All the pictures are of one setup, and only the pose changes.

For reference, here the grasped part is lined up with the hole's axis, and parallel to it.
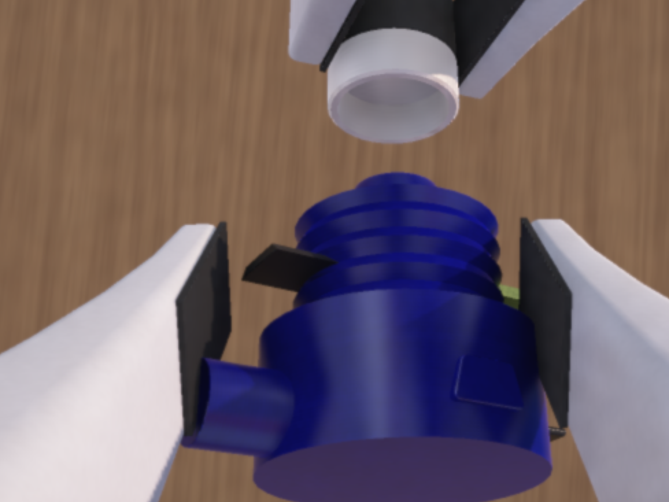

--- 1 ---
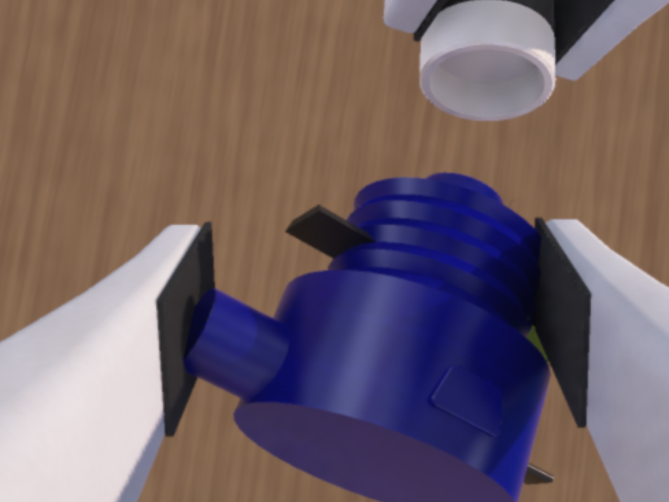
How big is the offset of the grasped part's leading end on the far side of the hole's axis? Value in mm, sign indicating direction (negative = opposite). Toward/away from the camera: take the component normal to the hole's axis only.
5
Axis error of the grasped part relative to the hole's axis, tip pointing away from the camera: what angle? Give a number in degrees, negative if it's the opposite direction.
1
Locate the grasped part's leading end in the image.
[462, 196]
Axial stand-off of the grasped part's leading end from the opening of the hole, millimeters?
14 mm
